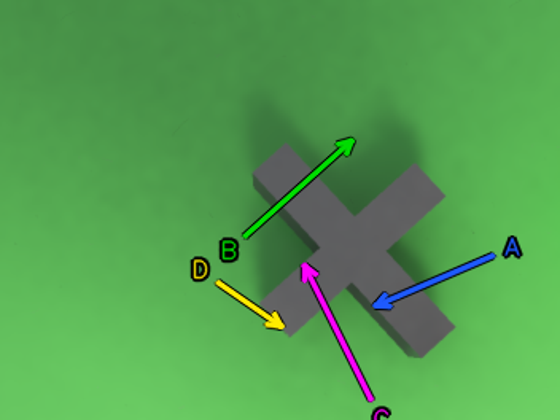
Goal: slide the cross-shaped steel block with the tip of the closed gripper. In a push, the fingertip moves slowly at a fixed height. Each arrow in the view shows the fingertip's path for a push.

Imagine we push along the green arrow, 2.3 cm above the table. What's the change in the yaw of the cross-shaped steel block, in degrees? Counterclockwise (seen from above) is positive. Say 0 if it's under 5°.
-44
